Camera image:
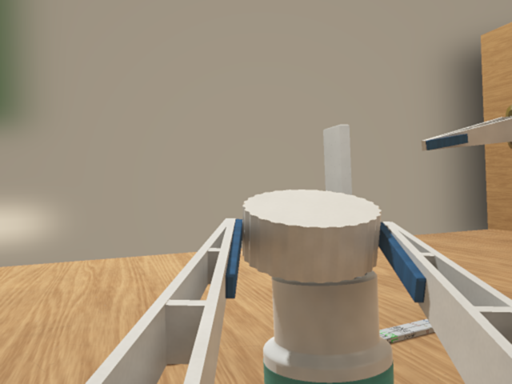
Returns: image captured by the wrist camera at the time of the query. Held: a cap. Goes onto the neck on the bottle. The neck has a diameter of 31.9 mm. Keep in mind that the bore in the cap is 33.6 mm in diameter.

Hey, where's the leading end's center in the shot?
(308, 254)
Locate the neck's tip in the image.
(323, 273)
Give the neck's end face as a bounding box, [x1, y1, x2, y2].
[273, 265, 374, 283]
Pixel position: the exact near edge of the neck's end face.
(324, 283)
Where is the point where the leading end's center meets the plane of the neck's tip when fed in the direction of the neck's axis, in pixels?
(309, 277)
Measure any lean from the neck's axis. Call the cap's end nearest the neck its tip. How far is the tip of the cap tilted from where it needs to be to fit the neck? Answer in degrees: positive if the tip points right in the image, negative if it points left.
-5°
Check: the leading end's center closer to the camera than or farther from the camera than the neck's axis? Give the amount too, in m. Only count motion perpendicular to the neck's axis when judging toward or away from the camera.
0.0057 m closer
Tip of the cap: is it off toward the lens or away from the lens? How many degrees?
Away from the lens, 13°
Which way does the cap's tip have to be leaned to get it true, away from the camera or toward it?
Toward
